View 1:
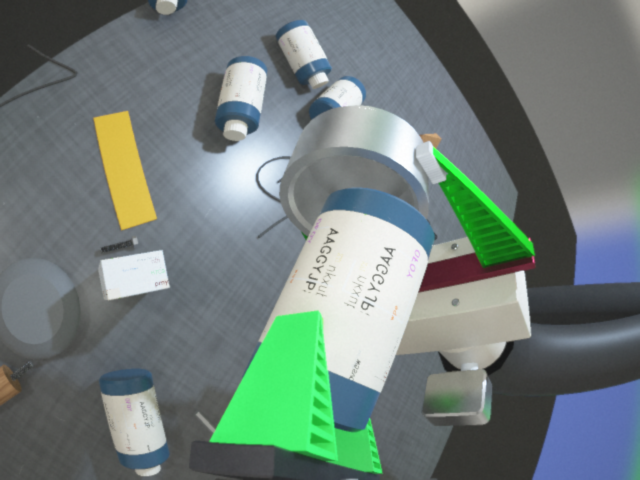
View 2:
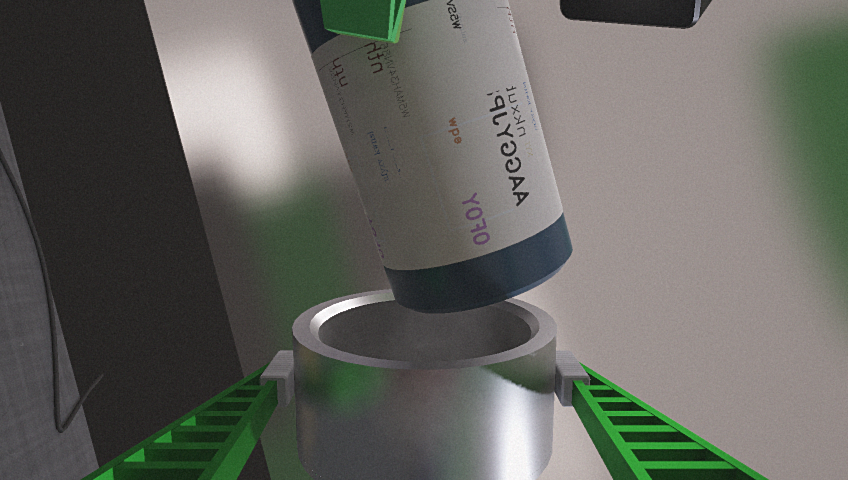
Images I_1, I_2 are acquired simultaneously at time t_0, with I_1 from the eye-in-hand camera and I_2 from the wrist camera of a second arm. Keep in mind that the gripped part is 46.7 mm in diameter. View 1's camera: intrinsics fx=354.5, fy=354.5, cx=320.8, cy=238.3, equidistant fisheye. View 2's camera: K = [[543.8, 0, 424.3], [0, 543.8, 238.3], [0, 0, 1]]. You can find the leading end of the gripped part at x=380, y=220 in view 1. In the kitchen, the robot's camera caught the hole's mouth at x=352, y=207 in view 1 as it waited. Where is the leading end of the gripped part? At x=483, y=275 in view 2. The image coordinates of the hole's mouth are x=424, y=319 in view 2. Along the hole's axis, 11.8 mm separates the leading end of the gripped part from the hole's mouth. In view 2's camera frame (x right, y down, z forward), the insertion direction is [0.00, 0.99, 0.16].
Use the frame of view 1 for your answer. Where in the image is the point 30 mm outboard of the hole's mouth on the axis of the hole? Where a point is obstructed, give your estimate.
x=340, y=262

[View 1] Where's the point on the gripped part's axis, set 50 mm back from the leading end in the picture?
x=332, y=335

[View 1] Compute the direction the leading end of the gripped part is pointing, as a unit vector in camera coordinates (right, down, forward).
[0.39, -0.85, 0.36]

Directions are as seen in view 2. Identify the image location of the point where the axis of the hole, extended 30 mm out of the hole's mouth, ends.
x=424, y=205

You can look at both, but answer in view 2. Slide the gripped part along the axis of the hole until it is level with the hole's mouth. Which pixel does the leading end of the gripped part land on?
x=482, y=320

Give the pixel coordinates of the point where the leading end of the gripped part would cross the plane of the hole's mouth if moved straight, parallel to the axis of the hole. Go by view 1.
x=382, y=199

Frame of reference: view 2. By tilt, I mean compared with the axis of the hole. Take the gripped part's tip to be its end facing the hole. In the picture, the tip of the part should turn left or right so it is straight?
left

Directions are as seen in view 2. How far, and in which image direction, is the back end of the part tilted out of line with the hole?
17° to the left

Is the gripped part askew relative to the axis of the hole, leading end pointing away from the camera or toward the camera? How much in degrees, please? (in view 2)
Away, 5°

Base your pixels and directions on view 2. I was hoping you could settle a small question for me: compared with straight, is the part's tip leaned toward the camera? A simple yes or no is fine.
No

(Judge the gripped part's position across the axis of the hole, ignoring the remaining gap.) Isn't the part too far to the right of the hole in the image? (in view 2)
Yes

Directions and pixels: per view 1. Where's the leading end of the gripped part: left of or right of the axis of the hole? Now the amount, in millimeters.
Right, 12.6 mm

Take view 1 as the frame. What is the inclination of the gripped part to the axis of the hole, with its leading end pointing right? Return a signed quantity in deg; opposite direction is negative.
11

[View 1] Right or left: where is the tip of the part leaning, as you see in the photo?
right
